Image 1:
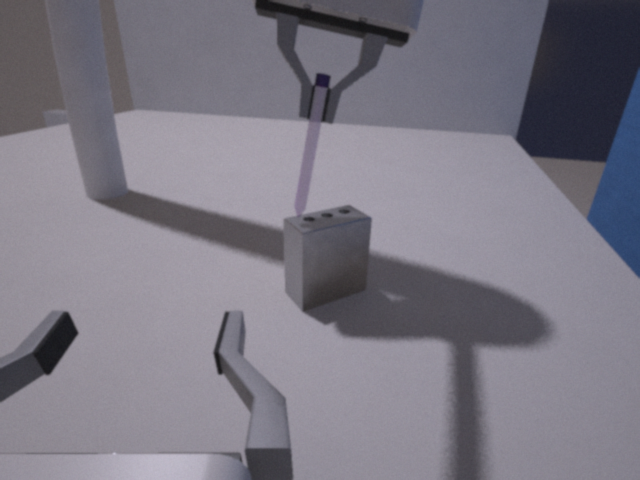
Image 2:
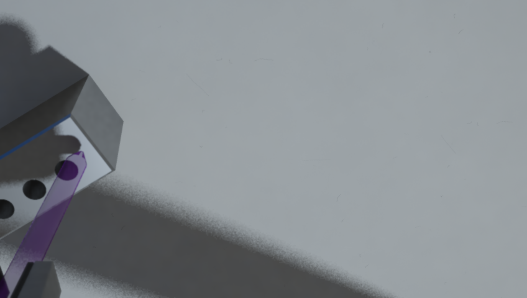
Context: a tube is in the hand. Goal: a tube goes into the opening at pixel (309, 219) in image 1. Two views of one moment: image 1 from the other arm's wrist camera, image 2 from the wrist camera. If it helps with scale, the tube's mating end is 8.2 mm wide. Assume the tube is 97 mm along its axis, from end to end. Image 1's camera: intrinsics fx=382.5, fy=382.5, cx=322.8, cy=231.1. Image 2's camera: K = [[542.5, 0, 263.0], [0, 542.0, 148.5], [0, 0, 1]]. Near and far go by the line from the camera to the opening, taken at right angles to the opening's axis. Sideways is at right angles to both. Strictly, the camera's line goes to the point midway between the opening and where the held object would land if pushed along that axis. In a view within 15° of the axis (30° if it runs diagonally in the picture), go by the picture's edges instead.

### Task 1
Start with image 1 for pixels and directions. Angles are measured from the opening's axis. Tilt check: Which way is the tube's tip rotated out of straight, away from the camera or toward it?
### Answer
The tip is rotated 11° toward the camera.
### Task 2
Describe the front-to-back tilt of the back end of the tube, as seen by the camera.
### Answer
Leaning away from the camera
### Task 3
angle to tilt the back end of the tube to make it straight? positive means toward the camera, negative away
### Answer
+11°
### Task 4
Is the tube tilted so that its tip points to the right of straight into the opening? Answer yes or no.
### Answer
no
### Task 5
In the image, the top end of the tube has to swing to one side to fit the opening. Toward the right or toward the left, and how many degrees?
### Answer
Toward the left, 10°
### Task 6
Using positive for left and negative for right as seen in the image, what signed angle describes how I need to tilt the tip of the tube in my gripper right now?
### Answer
-10°
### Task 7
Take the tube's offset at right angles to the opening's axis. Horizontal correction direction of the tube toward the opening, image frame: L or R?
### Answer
R
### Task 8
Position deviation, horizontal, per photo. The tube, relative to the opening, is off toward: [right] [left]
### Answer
Left
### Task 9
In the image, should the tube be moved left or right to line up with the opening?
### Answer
Right
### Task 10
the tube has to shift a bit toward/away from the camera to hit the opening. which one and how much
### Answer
away, 9.6 mm
